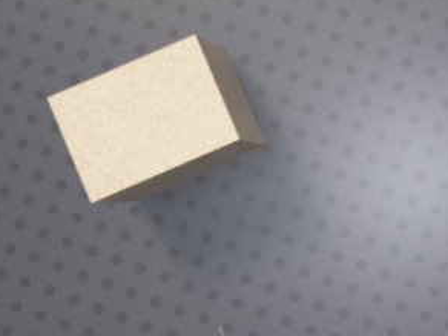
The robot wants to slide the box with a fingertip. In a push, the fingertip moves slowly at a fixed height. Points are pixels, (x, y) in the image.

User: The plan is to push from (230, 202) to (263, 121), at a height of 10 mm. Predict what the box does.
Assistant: It slides, and turns counterclockwise by about 20° (seen from above).
